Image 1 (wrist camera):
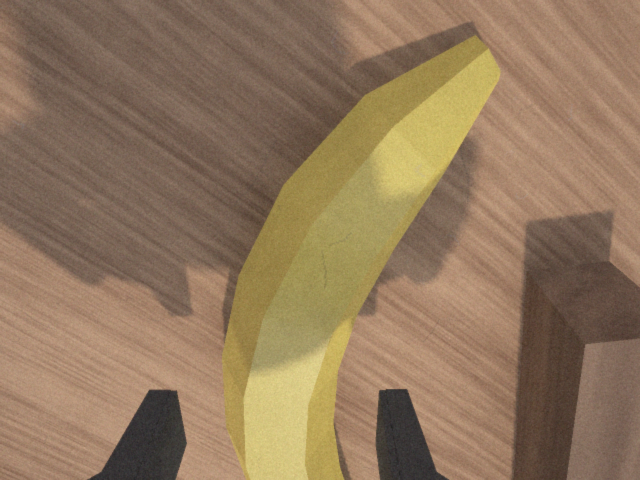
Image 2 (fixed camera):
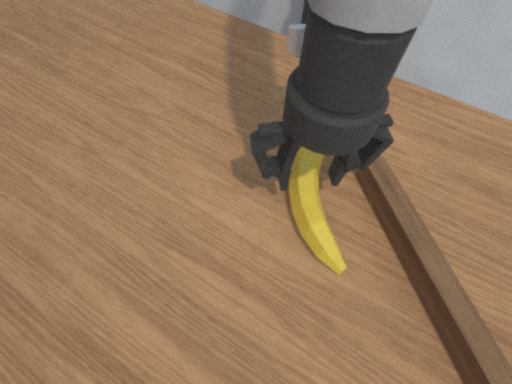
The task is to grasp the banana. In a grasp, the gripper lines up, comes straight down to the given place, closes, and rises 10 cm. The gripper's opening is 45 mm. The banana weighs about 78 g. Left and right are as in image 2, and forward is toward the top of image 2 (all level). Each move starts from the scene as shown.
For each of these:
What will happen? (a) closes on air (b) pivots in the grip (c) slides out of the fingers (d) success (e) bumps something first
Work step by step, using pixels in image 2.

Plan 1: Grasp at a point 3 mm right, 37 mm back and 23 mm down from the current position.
Open fingertips: (287, 226) and (331, 222)
Their height above the table: 8 mm
Way in: clear.
The fingers overlap it by 19 mm from their tips.
Width at the pads: 32 mm
Once gripped, the pads press on it about 5° from head-on.
Weight: about 78 g
Center of mass: (310, 191), 38 mm horizontally from the middle of where it's gripped
The pads can hold that.
Answer: d

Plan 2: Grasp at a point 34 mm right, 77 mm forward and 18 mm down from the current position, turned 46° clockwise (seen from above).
Open fingertips: (311, 125) and (344, 144)
Their height above the table: 13 mm
Way in: clear.
The fingers overlap it by 3 mm from their tips.
They meet a corner or a slope.
That's too steep for friction to hold.
Answer: c

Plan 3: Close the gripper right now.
Open fingertips: (285, 183) and (329, 179)
Their height above the table: 31 mm
Way in: clear.
Between the pads: nothing. They close 4 mm short of it.
Answer: a

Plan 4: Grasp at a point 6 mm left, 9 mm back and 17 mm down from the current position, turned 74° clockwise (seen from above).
Open fingertips: (290, 179) and (310, 214)
Their height above the table: 15 mm
Way in: a finger hits the banana at (318, 207).
Answer: e

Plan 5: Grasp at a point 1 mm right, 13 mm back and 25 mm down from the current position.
Open fingertips: (284, 206) and (326, 202)
Their height above the table: 6 mm
Way in: clear.
The fingers overlap it by 21 mm from their tips.
Width at the pads: 31 mm
Once gripped, the pads press on it head-on.
Weight: about 78 g
Center of mass: (310, 191), 14 mm horizontally from the middle of where it's gripped
The pads can hold that.
Answer: d
